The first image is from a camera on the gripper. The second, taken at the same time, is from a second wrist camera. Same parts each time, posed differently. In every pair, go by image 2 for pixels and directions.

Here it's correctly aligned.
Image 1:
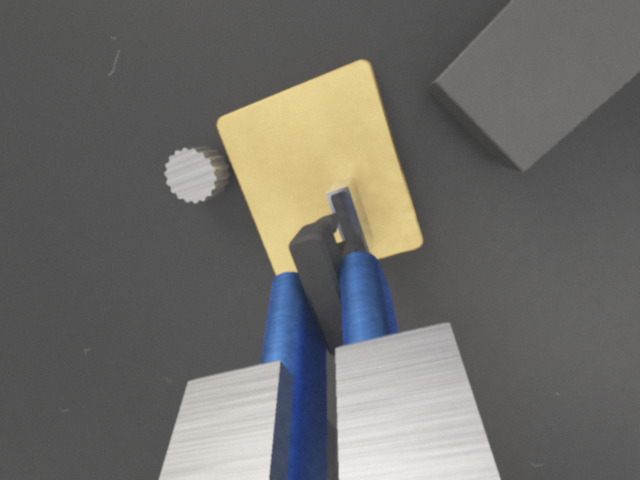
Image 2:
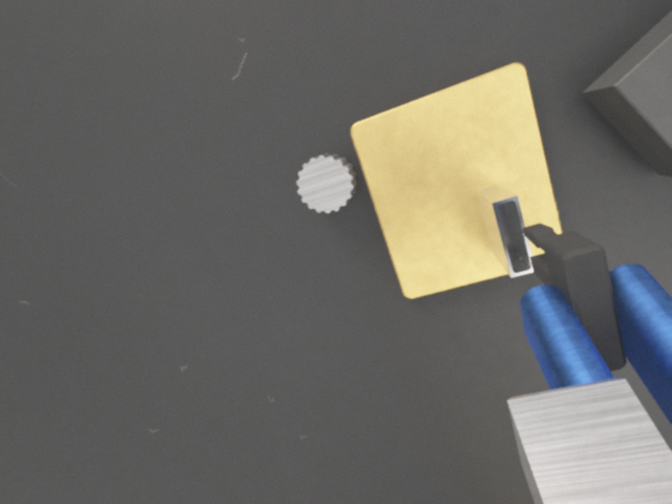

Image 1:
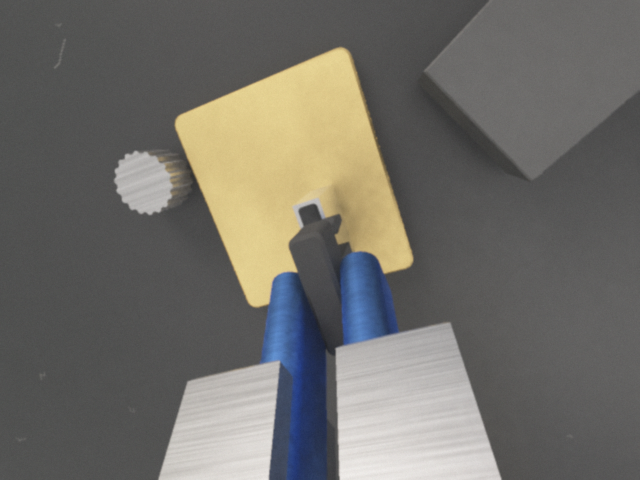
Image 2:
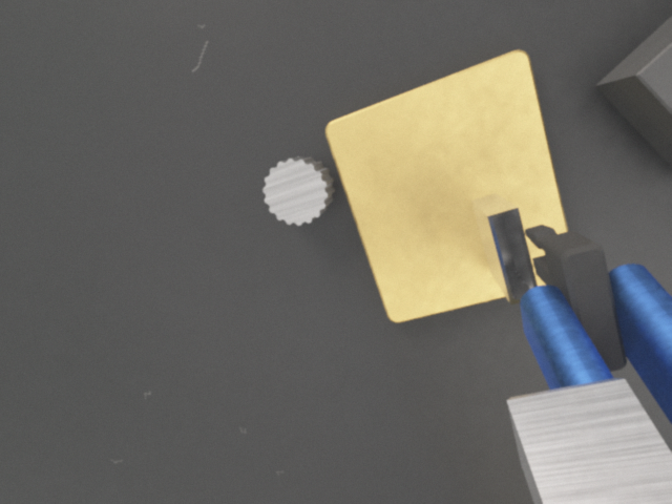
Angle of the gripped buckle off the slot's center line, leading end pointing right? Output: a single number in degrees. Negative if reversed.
1
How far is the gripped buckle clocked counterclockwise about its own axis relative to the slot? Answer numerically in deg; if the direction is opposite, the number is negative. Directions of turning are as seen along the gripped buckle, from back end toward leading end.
0
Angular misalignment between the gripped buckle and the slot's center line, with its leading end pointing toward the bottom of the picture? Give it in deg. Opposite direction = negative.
1
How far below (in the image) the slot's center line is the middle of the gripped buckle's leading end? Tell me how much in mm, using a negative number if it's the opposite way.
0.8
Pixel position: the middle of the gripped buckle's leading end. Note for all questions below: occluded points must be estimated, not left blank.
(542, 263)
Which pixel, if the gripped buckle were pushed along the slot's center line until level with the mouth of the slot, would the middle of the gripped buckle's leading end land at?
(540, 261)
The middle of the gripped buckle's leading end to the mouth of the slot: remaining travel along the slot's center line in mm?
2.1 mm
